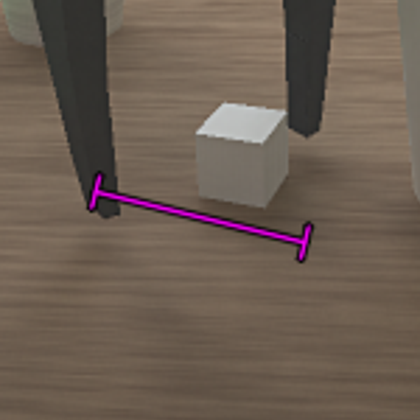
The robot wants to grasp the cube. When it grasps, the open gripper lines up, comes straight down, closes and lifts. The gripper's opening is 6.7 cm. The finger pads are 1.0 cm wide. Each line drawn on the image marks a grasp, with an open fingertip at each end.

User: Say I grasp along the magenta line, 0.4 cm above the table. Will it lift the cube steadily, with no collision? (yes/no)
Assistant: no
